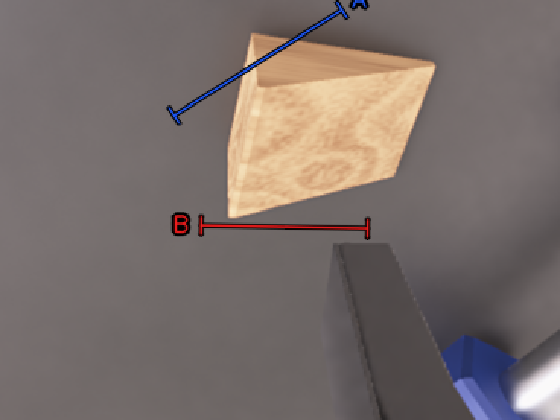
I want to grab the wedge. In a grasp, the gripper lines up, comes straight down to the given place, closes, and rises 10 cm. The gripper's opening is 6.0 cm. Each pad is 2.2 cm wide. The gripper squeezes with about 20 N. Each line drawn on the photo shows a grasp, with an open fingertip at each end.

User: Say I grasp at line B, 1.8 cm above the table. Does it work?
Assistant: No
